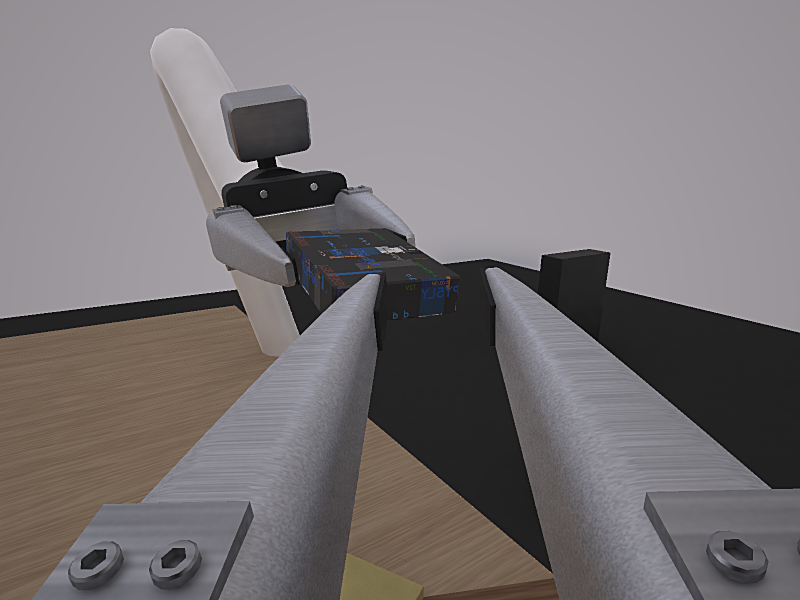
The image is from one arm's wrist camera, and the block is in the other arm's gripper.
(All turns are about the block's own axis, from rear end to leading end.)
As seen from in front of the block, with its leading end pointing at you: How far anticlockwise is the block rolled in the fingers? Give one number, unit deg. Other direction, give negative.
-8
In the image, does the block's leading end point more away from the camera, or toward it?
toward
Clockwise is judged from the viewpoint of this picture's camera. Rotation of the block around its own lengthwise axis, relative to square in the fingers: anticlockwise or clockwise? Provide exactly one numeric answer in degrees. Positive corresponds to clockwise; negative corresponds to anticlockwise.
8
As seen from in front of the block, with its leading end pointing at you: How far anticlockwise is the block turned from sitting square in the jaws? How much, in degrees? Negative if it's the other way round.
-8
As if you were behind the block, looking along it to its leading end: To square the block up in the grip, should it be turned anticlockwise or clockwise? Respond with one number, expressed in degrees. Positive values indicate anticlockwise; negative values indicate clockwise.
-8
